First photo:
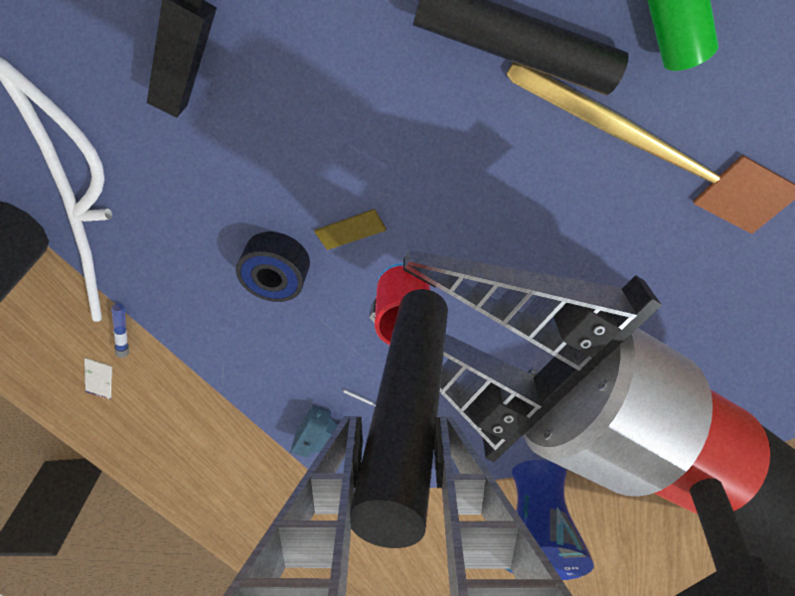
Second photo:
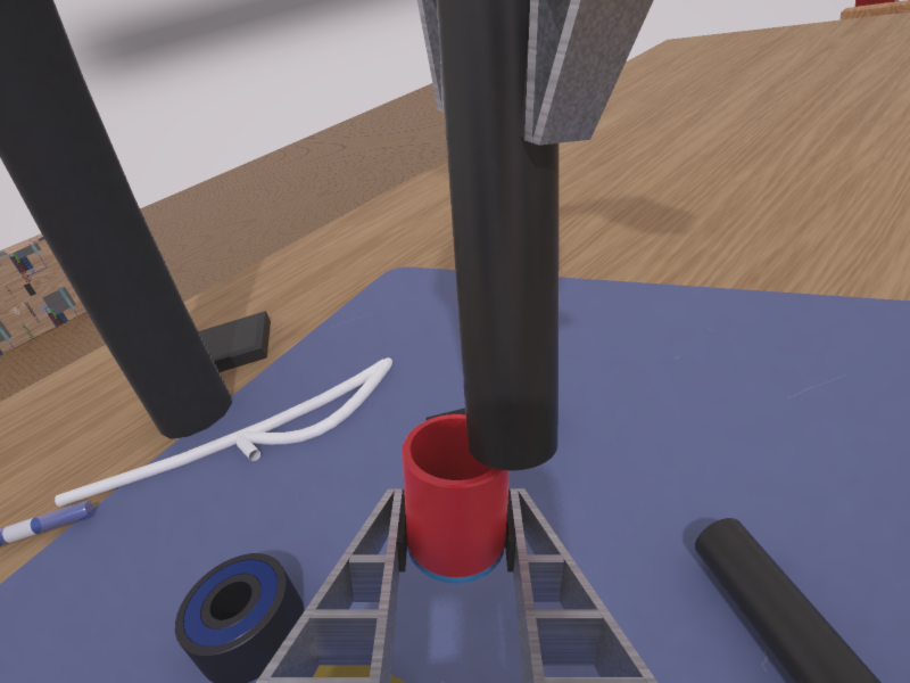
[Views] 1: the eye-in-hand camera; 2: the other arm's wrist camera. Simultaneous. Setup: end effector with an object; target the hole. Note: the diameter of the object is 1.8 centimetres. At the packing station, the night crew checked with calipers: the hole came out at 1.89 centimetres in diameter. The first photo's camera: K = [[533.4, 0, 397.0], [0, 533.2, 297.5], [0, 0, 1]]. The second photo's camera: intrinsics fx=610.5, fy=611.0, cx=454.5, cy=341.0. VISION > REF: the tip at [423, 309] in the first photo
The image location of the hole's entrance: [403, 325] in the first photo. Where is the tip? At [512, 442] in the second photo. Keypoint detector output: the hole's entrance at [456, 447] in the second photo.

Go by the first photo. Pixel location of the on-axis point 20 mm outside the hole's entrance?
[404, 360]
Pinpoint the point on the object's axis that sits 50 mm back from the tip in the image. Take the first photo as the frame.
[406, 407]
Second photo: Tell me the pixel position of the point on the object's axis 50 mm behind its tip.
[504, 190]
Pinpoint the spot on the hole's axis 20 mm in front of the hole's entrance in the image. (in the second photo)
[456, 365]
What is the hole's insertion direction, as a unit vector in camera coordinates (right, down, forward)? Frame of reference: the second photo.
[0.00, 0.85, 0.52]
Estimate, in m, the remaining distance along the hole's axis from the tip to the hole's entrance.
0.0023 m
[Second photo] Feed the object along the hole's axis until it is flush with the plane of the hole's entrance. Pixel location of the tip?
[512, 451]
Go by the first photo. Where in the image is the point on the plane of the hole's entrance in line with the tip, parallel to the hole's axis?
[423, 306]
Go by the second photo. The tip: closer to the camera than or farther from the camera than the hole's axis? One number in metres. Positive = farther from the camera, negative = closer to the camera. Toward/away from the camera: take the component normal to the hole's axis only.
-0.0007
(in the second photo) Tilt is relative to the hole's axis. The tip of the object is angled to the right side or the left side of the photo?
It is angled to the right side.
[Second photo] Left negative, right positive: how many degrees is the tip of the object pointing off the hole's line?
4°
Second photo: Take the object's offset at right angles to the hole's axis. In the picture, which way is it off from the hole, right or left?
right
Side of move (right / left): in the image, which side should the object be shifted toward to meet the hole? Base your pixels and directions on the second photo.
Left
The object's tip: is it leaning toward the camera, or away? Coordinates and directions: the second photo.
toward
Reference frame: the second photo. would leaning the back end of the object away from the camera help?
no
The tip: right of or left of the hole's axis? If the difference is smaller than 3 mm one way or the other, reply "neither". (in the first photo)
right
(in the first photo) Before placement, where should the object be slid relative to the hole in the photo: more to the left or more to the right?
It should be slid more to the left.
